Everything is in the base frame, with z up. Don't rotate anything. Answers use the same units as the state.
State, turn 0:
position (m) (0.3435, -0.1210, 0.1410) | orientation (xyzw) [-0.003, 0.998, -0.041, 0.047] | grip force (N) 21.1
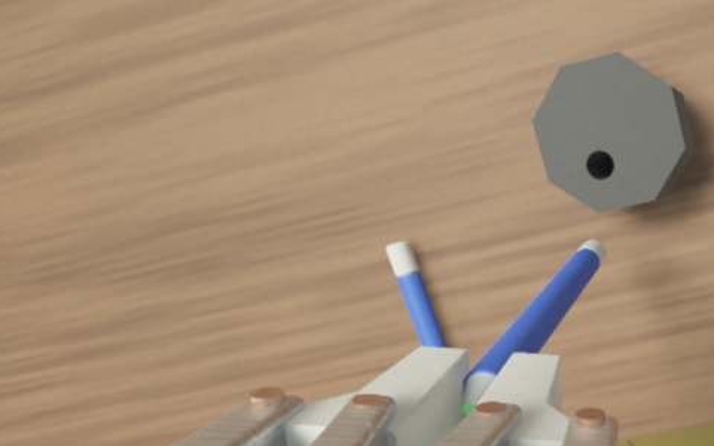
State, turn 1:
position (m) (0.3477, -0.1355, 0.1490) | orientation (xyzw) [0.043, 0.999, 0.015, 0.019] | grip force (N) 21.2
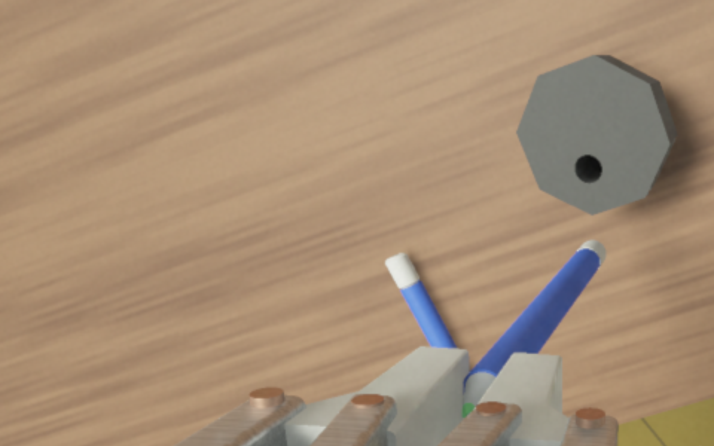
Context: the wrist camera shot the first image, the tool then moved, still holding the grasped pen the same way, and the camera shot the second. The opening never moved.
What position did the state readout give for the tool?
(0.3477, -0.1355, 0.1490)

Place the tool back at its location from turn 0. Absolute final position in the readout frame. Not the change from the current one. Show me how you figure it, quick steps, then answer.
Now at (0.3477, -0.1355, 0.1490)
Move by (-0.0042, 0.0145, -0.0080)
x: 0.3477 - 0.0042 = 0.3435
y: -0.1355 + 0.0145 = -0.1210
z: 0.1490 - 0.0080 = 0.1410
So: (0.3435, -0.1210, 0.1410)

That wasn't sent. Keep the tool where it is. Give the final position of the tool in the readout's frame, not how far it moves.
(0.3477, -0.1355, 0.1490)
